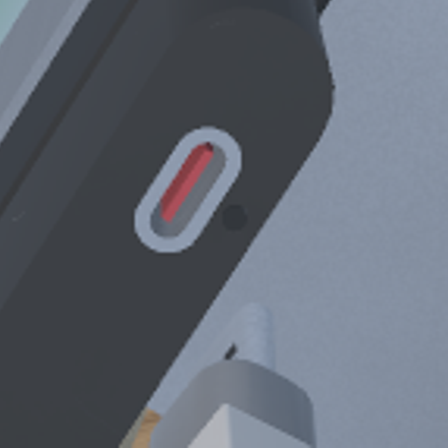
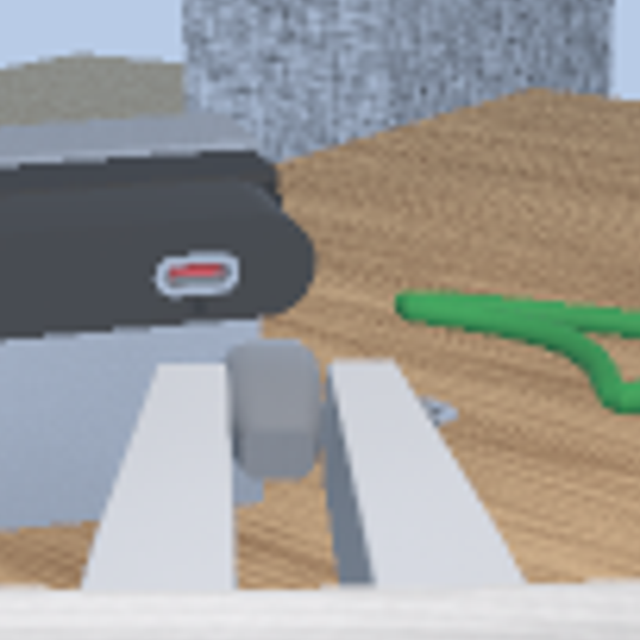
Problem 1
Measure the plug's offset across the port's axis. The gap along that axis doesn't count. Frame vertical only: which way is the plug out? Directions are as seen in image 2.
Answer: Toward the bottom
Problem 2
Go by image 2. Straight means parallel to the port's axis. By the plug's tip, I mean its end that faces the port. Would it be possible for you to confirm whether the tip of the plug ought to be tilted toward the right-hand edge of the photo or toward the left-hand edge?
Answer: It ought to be tilted toward the left-hand edge.
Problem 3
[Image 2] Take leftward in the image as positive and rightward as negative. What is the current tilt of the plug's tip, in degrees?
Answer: -11°
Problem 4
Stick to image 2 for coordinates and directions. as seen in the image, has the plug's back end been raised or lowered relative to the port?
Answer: it's been lowered.
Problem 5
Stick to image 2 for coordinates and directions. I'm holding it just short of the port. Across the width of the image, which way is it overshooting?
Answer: To the right.
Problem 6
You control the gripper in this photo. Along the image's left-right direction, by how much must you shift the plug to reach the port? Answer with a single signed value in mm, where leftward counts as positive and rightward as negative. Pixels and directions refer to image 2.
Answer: +2.6 mm
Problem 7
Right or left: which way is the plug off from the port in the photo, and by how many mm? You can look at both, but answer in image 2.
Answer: Right, 2.6 mm
